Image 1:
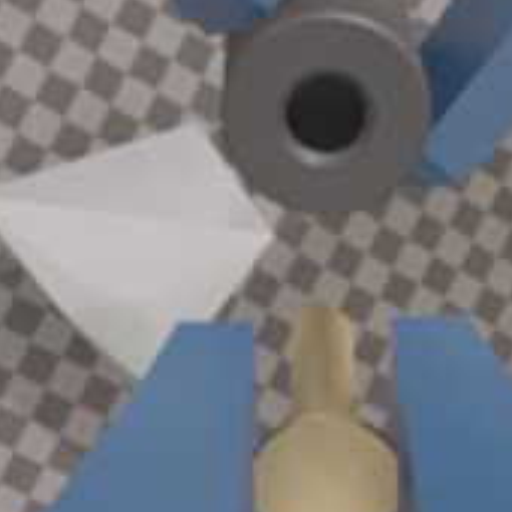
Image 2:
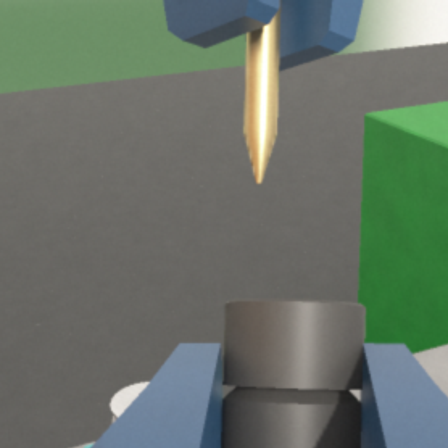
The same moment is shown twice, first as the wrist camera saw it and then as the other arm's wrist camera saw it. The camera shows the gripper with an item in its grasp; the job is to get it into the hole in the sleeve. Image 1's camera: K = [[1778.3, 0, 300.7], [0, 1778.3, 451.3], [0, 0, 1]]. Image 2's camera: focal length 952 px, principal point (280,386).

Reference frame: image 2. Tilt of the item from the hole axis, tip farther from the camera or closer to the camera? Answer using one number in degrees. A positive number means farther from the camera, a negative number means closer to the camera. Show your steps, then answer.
Tip at (258,183)
20 mm back along its center line: (263,46)
If it were straight, that would be at (263,45)
The difference has a component of 1.0 px farther from the camera
At about 2.31 px/mm, that's 1.0 / 2.31 = 0.4 mm
Its rear end leans asin(0.4 / 20) = 1° that way, so its tip points closer to the camera
Answer: -1

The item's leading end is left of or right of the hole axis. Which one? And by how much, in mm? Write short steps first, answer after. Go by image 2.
Tip at (258,183), hole at (295,303)
Gap along the axis ≈ 17.9 mm
Pushed straight in, it lands at (254,305)
Its miss has a component of 40.5 px left
Scale that way ≈ 7.02 px/mm
Offset = 40.5 / 7.02 = 5.8 mm
Answer: Left, 5.8 mm

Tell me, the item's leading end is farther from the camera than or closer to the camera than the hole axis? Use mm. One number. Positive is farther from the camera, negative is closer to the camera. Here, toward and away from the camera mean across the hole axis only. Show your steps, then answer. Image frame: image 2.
Image 2: tip at (258,183), hole at (295,303)
Image 1: tip at (320,295), hole at (326,118)
Let g be the gap along the axis, d the offset away from image 2's camera, and s the offset to the right in image 2
s ≈ -5.8 mm
In image 2 it looks 17.3 mm out along the axis: 1.0 g - 0.07 d = 17.3
In image 1 it looks -1.9 mm across the axis (right is positive): -0.74 d - 0.68 s = -1.9
Solving: g = 17.9 mm, d = 7.9 mm
Answer: 7.9
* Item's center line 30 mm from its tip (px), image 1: (325,477)
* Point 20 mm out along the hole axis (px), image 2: (300,158)
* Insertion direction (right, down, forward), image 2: [-0.03, 1.00, 0.02]
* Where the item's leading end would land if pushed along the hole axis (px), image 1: (315,217)
